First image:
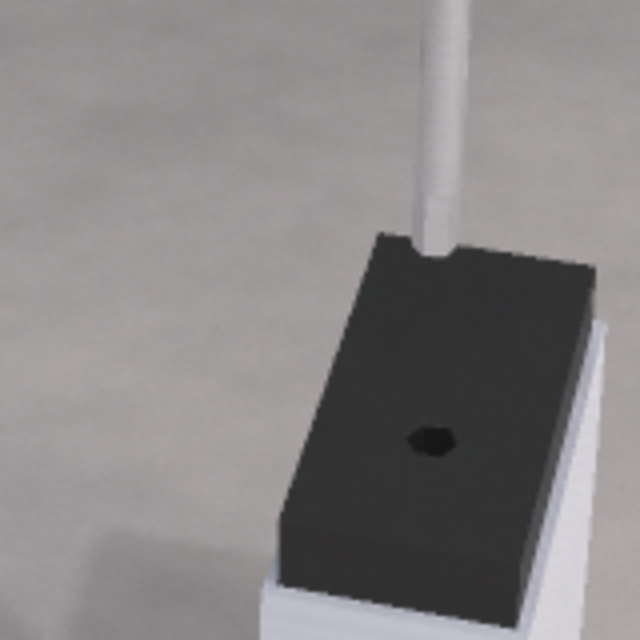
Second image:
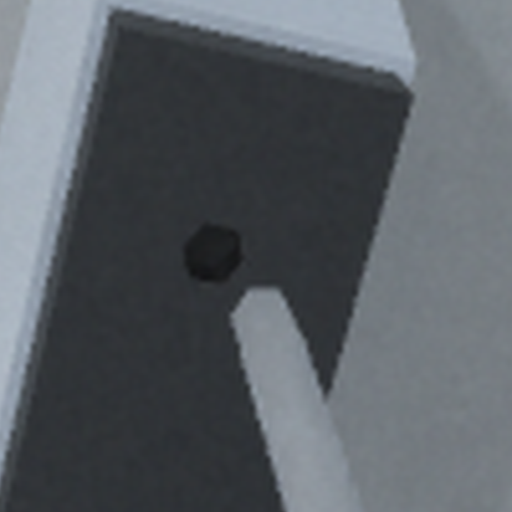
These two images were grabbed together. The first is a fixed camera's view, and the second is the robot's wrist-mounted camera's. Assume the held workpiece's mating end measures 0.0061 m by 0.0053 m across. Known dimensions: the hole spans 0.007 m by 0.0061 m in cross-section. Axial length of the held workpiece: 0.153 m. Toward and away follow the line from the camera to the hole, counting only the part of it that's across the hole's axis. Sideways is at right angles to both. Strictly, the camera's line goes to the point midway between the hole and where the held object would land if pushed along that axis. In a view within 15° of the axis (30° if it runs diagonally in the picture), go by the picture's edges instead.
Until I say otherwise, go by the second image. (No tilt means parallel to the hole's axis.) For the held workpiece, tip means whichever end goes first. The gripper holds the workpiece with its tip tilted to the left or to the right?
The tip is tilted to the right.
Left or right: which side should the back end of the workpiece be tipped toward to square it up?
Right
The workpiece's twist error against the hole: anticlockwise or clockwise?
The twist error is anticlockwise.
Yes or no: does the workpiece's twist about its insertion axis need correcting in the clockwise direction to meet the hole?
Yes
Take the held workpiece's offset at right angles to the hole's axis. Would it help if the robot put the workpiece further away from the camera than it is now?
Yes
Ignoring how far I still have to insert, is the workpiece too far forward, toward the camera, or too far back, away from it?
It's too far forward.
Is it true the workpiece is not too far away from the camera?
Yes
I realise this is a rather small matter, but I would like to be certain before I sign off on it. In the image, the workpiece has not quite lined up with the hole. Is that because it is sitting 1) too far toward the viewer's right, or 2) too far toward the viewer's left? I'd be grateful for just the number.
1
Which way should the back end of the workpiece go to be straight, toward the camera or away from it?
Toward the camera, by 2.1°.
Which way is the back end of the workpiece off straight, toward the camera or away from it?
Away from the camera, by 2.1°.
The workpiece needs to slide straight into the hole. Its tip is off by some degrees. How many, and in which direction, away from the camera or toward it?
2.1 degrees, toward the camera.
